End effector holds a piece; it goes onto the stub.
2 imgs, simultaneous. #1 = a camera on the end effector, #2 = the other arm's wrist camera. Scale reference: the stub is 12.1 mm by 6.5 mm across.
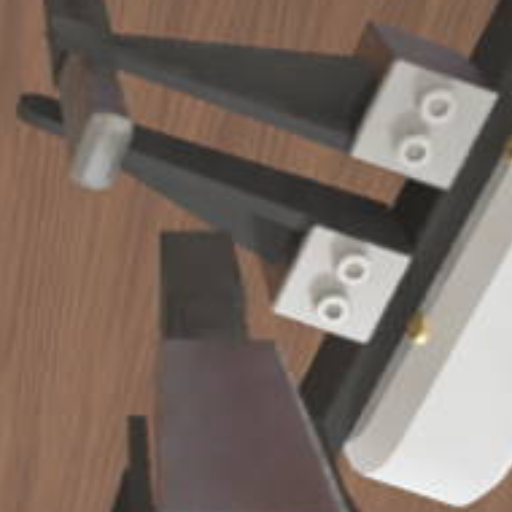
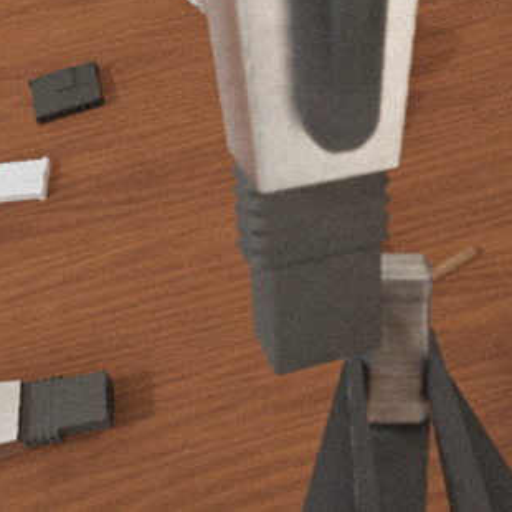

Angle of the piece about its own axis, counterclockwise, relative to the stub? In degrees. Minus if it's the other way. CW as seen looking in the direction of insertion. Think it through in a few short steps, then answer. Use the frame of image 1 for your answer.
Across its leading end, its midline runs from [158, 277] to [231, 278]
Matched to the stub, that would run from [160, 266] to [228, 289]
So it's rolled about 21° counterclockwise
=> 21
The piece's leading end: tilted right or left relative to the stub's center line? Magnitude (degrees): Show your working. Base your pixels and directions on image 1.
Leading end at [194, 277]
30 mm back along its center line: [216, 409]
If it were straight, that would be at [233, 414]
The difference has a component of 15.8 px left
At about 8.15 px/mm, that's 15.8 / 8.15 = 1.9 mm
Its rear end leans asin(1.9 / 30) = 4° that way, so its leading end points right
=> 4° right
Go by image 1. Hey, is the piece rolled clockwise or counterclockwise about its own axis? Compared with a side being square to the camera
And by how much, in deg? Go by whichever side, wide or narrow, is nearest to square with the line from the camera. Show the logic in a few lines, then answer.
Across its leading end, its midline runs from [158, 277] to [231, 278]
Square to the camera, that would run from [158, 282] to [230, 273]
So it's rolled about 9° clockwise
=> 9° clockwise
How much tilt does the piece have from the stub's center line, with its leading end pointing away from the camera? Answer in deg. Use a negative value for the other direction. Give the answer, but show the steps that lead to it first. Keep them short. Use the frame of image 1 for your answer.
Leading end at [194, 277]
30 mm back along its center line: [216, 409]
If it were straight, that would be at [233, 414]
The difference has a component of 7.8 px closer to the camera
At about 6.62 px/mm, that's 7.8 / 6.62 = 1.2 mm
Its rear end leans asin(1.2 / 30) = 2° that way, so its leading end points farther from the camera
=> 2
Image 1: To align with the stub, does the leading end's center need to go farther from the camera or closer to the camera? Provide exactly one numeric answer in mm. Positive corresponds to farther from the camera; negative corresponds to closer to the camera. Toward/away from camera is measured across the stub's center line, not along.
-22.5
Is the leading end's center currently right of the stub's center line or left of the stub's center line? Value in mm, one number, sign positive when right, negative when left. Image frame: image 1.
9.0
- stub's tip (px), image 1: [101, 156]
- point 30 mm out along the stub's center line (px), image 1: [123, 274]
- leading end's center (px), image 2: [316, 340]
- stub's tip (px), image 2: [396, 259]
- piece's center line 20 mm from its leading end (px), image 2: [312, 218]
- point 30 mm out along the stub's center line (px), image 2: [400, 98]
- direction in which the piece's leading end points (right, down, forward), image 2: [0.05, 0.95, 0.30]
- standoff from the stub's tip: 0.7 mm
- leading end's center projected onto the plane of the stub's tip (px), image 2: [316, 343]
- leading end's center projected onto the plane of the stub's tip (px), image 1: [193, 275]
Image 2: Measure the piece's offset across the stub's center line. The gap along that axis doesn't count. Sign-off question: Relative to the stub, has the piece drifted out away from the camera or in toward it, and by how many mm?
In toward the camera, 20.8 mm
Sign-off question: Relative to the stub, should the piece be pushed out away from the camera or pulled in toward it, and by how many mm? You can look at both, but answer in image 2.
Out away from the camera, 20.8 mm
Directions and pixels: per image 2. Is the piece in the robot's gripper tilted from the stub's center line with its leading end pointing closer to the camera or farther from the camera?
closer
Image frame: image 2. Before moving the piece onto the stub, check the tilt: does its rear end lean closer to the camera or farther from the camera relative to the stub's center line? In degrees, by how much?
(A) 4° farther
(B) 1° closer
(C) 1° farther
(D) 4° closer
A
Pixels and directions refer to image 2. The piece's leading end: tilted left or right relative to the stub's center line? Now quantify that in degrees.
0°
